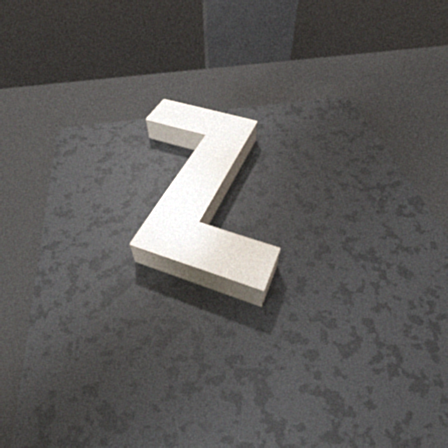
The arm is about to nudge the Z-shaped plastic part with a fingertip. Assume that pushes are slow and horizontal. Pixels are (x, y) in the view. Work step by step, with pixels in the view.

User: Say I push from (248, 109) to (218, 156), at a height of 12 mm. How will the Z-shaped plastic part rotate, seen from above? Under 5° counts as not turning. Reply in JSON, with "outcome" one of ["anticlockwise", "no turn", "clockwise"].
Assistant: Center of mass: (203, 183)
The line of the push goes through the center of mass.
That leaves almost no lever to turn it.
Answer: {"outcome": "no turn"}
